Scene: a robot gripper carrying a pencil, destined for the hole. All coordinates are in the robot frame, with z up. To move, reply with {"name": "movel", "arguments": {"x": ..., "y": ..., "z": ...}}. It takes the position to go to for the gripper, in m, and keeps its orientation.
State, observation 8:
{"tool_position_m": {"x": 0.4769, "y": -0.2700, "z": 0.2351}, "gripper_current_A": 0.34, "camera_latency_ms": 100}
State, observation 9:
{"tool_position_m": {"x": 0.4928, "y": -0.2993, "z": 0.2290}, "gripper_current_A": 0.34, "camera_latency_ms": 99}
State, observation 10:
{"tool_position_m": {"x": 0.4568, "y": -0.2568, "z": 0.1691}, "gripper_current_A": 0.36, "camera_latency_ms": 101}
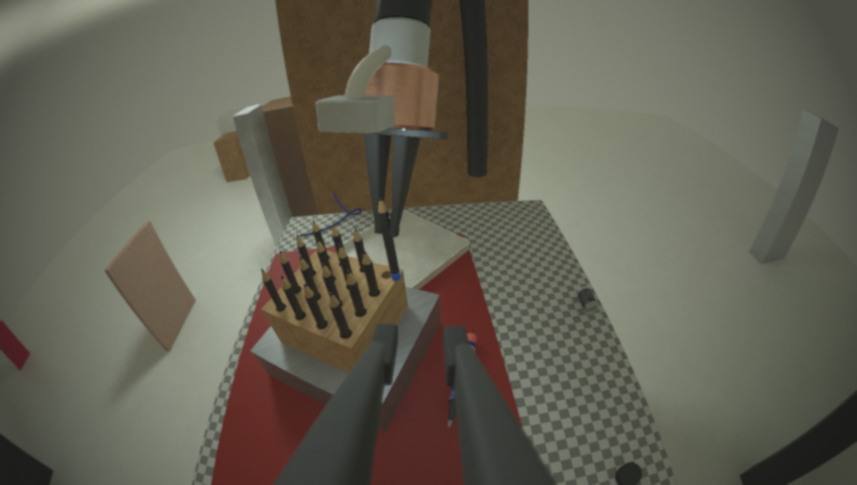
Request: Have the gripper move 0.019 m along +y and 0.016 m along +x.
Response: {"name": "movel", "arguments": {"x": 0.4728, "y": -0.2378, "z": 0.1691}}
